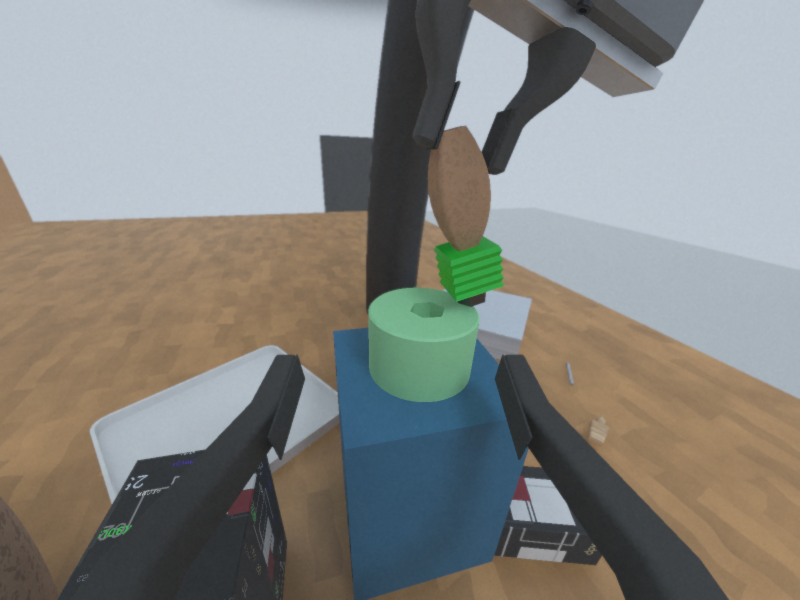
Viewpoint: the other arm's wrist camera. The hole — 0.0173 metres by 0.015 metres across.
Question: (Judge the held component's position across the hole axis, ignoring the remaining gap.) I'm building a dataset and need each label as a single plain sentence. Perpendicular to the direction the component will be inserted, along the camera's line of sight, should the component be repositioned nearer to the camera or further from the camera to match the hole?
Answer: It should be repositioned nearer to the camera.
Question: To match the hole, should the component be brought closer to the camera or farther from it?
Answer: Closer
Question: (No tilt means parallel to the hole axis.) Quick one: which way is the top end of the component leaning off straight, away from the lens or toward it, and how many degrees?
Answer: Toward the lens, 7°
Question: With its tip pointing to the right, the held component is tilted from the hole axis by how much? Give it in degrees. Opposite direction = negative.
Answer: 14
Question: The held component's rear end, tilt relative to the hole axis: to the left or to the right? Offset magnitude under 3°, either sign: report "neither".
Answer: Left
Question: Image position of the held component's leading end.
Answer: (472, 298)
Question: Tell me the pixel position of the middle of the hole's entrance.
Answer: (427, 309)
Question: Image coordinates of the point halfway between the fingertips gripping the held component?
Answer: (457, 159)
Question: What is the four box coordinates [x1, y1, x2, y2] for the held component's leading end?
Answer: [458, 291, 485, 306]
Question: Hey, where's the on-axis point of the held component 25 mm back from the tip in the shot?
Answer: (466, 251)
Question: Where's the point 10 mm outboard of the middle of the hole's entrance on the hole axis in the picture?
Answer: (429, 290)
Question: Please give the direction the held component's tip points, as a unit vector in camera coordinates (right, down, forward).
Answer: [0.22, 0.84, 0.50]
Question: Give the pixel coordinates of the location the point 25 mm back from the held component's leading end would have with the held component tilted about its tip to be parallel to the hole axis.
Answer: (479, 248)
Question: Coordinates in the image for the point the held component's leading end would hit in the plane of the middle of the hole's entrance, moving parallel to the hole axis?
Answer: (471, 305)
